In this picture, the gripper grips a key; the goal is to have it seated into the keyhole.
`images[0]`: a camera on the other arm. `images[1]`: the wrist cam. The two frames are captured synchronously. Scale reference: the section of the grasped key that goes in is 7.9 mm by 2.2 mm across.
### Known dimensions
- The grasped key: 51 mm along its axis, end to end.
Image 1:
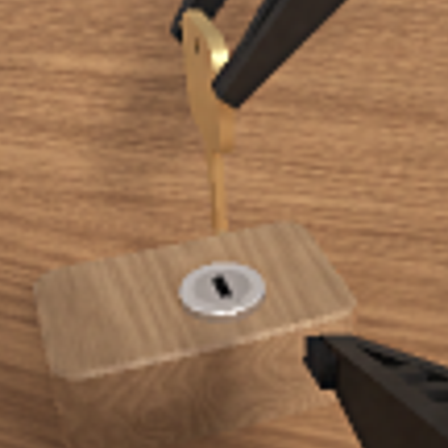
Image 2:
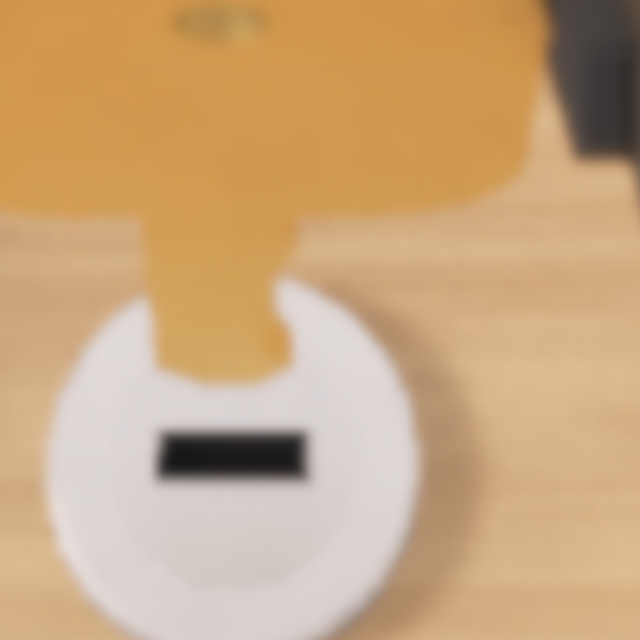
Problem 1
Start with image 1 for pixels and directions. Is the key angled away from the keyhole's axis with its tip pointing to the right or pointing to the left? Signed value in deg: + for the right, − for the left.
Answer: 0
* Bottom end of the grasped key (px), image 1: [219, 232]
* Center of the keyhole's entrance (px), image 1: [221, 286]
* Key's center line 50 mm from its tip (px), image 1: [203, 28]
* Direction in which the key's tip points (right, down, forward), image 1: [0.10, 0.91, 0.41]
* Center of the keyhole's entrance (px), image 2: [233, 455]
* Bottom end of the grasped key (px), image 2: [232, 366]
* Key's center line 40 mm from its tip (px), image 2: [222, 46]
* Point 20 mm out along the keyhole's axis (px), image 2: [230, 330]
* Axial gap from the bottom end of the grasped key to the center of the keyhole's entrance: 1.6 cm
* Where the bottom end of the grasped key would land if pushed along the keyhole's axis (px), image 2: [234, 461]
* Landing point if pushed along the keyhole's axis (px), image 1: [222, 286]
